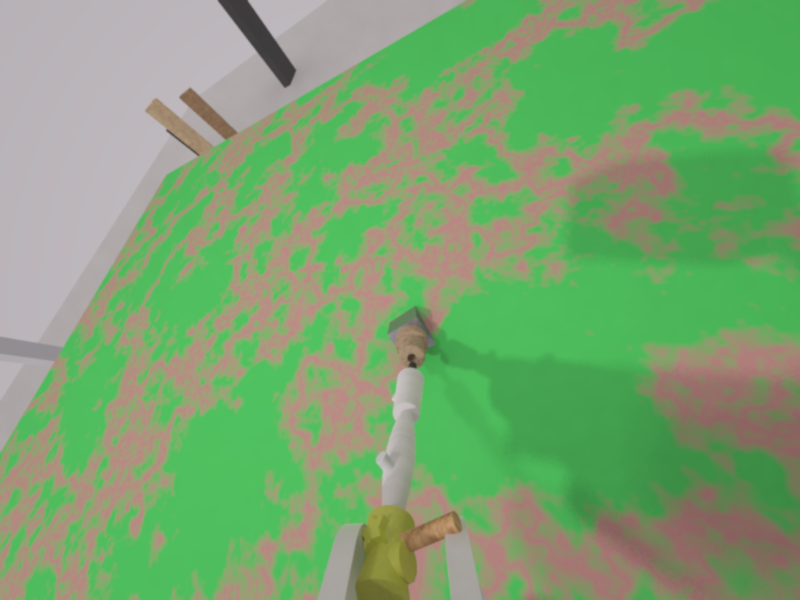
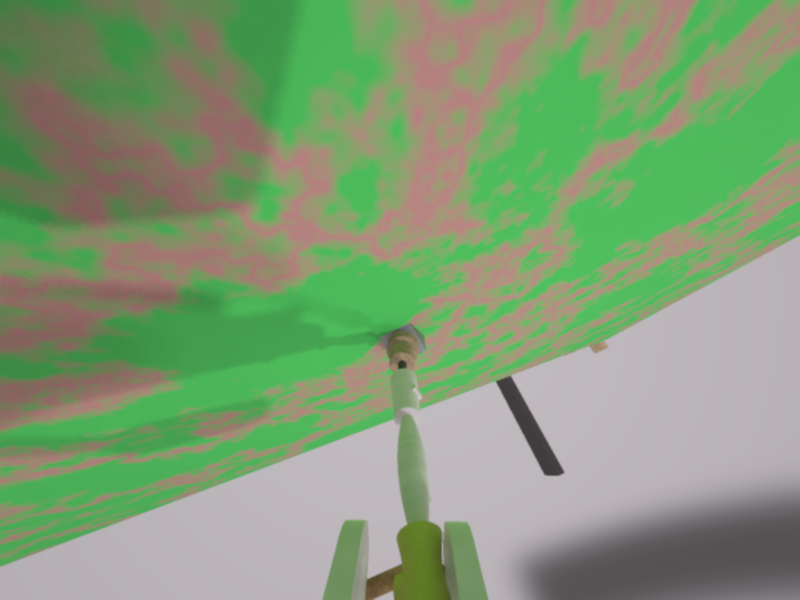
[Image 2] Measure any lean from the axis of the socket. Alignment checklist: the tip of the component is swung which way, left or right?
left
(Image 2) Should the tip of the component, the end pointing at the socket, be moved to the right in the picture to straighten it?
Yes
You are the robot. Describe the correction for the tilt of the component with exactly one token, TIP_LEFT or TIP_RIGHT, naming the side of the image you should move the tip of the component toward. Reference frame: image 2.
TIP_RIGHT
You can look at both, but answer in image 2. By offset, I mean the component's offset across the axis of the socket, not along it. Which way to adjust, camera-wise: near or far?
Far.
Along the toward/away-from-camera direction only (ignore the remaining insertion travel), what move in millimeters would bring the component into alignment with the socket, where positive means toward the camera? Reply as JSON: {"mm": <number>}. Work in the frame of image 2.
{"mm": -1.8}
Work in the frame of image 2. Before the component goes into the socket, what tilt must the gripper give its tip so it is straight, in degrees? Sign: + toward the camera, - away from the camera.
-2°
